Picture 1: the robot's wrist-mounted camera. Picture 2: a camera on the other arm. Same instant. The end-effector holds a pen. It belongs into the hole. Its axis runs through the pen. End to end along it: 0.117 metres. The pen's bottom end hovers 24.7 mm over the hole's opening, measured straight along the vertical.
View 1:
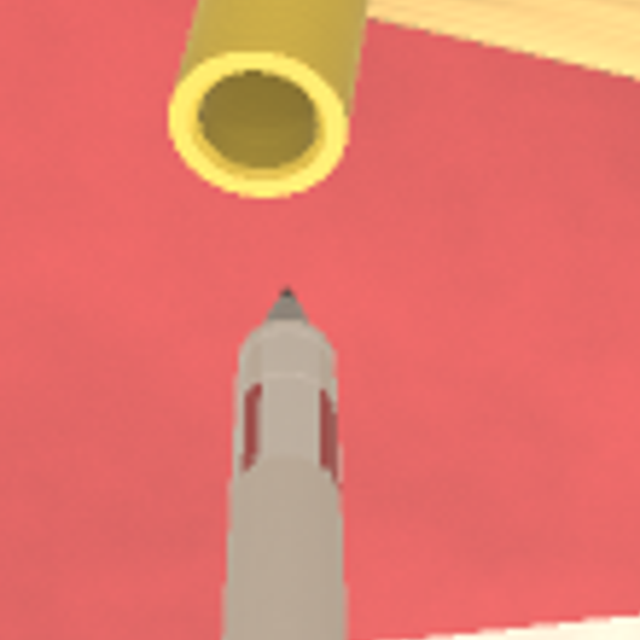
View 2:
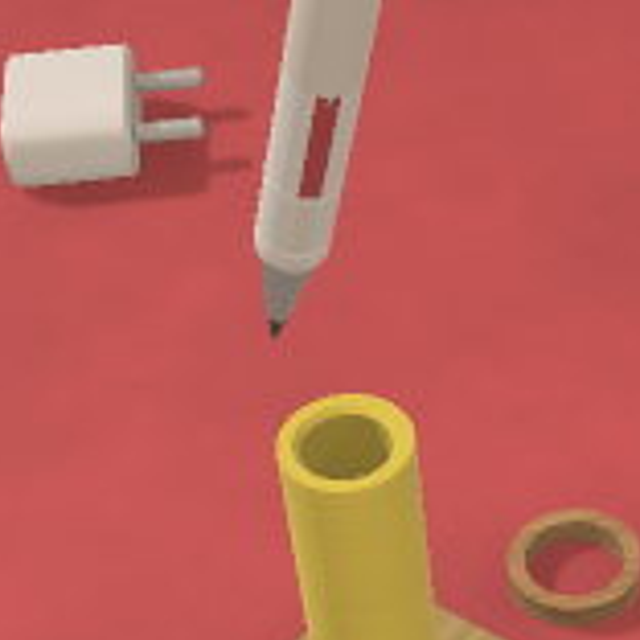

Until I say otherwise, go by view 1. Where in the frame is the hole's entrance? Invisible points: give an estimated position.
[257, 125]
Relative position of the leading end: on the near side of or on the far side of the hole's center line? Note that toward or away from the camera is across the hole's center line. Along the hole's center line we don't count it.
Far side
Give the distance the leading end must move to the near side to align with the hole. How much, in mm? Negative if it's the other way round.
4.1
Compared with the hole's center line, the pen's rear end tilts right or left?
Right
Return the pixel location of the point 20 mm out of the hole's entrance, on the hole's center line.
[235, 225]
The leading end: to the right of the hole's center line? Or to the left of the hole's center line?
Right
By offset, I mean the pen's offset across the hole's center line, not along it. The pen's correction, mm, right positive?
-7.0 mm
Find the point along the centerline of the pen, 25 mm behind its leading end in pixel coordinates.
[286, 375]
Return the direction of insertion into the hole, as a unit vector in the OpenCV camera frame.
[0.12, -0.78, 0.61]
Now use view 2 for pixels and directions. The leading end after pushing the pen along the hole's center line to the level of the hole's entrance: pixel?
[295, 459]
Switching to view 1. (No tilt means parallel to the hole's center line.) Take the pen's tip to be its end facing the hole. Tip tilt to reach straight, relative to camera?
19° toward the camera.
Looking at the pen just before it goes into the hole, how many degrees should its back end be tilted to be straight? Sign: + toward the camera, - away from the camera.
-19°
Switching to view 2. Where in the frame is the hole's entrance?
[345, 442]
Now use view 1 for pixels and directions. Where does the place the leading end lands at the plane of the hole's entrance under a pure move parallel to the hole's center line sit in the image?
[310, 164]
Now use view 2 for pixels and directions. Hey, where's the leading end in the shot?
[274, 335]
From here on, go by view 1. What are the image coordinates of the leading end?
[287, 292]
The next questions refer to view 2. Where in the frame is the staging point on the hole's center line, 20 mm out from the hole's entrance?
[331, 342]
